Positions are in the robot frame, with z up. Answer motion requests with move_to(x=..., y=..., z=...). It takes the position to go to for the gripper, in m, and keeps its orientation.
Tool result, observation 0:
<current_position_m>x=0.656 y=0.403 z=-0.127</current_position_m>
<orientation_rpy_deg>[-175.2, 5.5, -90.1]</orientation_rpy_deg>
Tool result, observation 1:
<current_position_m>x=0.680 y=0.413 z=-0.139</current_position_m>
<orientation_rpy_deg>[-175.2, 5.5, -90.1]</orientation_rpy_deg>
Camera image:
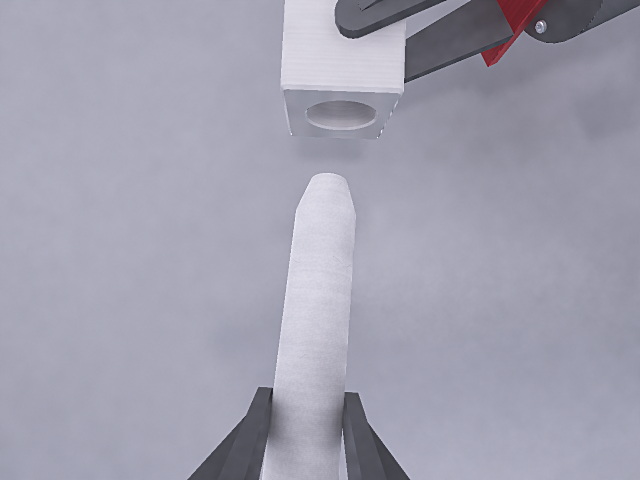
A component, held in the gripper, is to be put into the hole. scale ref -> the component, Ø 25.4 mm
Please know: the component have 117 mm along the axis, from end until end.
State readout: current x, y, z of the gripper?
x=0.680 y=0.413 z=-0.139
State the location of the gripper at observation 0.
x=0.656 y=0.403 z=-0.127
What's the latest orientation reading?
[-175.2, 5.5, -90.1]
